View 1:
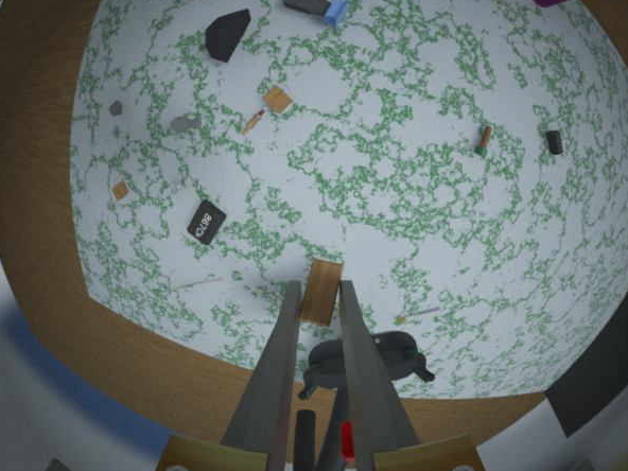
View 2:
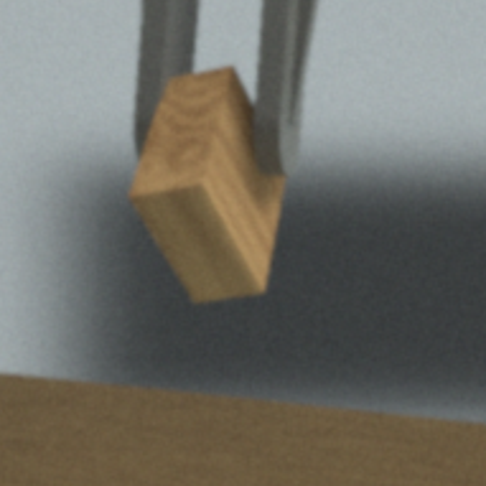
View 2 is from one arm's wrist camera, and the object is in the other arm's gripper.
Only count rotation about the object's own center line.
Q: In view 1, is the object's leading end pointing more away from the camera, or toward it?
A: Away
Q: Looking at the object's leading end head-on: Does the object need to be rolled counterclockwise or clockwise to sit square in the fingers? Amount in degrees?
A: Clockwise, 13°
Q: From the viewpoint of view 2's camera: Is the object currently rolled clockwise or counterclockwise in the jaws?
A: Counterclockwise
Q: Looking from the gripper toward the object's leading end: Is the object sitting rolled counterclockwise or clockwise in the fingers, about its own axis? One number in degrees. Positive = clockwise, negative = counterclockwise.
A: 13
